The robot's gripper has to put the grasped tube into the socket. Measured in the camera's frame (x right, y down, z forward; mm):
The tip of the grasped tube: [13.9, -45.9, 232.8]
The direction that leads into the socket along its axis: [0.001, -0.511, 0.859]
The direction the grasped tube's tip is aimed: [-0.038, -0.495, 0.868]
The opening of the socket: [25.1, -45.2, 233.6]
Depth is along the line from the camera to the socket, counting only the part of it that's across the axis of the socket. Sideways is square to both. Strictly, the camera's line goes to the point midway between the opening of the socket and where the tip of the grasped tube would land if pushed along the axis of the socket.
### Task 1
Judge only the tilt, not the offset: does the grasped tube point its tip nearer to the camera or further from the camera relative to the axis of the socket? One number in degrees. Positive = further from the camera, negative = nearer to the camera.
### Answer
1
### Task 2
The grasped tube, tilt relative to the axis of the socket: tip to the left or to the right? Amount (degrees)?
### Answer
2° left
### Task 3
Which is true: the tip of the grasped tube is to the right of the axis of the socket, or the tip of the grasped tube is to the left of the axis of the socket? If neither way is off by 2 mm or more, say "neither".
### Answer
Left
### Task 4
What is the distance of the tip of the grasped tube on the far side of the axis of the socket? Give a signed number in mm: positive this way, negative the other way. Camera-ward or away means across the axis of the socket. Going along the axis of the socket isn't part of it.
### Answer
-4
